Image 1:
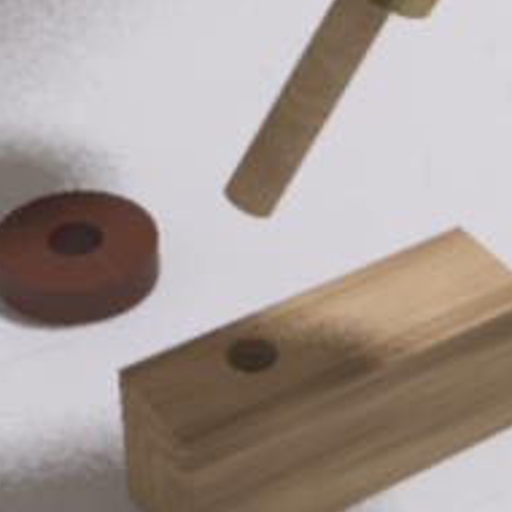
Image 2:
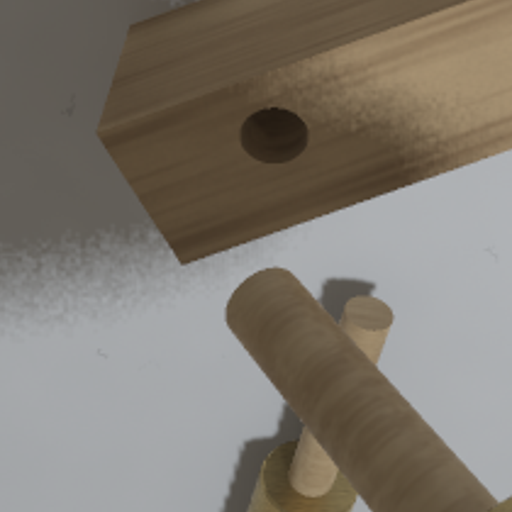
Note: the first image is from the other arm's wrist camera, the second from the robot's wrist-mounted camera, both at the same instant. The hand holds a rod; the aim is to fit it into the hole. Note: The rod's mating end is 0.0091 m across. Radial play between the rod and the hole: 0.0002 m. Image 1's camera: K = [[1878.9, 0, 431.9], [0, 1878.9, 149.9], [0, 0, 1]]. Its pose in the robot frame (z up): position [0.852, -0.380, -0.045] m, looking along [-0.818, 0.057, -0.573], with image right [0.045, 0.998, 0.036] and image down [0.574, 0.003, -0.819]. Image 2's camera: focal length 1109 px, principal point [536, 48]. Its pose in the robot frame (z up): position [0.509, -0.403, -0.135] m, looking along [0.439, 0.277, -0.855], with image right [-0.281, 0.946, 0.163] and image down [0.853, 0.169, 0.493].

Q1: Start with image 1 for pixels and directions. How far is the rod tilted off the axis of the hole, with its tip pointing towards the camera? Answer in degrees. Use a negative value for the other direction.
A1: +7
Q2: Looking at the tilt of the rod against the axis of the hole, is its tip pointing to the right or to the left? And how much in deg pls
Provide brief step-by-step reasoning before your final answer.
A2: Tip at [247, 201]
30 mm back along its center line: [332, 56]
If it were straight, that would be at [244, 49]
The difference has a component of 89.4 px to the right
At about 6.26 px/mm, that's 89.4 / 6.26 = 14.3 mm
Its tail end leans asin(14.3 / 30) = 28° that way, so its tip points to the left
Final answer: left, 28°
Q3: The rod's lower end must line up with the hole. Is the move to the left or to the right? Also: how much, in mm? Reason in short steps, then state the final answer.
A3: Tip at [247, 201], hole at [251, 355]
Gap along the axis ≈ 34.0 mm
Pushed straight in, it lands at [251, 354]
Its miss has a component of 0.1 px to the left
Scale that way ≈ 5.65 px/mm
Offset = 0.1 / 5.65 = 0.0 mm
Final answer: 0.0 mm
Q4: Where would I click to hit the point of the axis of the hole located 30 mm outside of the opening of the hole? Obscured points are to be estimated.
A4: [248, 220]
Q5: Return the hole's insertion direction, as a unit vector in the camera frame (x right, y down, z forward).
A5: [-0.04, 0.82, 0.57]
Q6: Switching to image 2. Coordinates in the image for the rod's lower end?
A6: [262, 302]
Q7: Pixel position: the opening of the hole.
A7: [274, 136]
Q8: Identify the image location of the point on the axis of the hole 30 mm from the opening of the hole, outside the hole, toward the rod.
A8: [264, 279]
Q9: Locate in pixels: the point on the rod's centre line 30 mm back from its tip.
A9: [406, 473]
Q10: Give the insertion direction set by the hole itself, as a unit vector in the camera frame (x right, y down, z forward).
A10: [-0.16, -0.49, 0.85]
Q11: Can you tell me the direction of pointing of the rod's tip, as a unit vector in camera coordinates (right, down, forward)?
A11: [-0.62, -0.39, 0.67]
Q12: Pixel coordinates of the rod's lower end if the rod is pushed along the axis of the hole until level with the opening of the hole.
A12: [274, 135]
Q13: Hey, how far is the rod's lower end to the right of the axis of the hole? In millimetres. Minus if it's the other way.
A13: 0.0
